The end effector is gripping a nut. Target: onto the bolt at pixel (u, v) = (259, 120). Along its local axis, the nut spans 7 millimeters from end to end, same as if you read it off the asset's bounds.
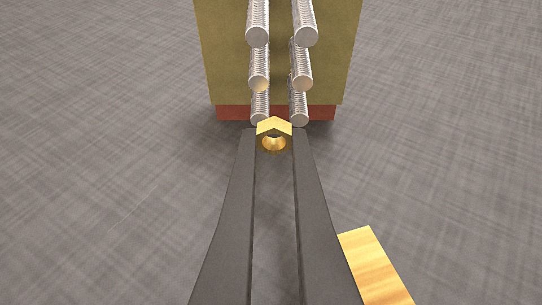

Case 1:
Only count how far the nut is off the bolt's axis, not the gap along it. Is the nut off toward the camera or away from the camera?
toward the camera
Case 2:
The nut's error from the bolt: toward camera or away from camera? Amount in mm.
Toward camera, 1.7 mm.
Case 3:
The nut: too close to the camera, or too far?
Too close
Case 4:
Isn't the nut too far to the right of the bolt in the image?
Yes
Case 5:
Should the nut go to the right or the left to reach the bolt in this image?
The left
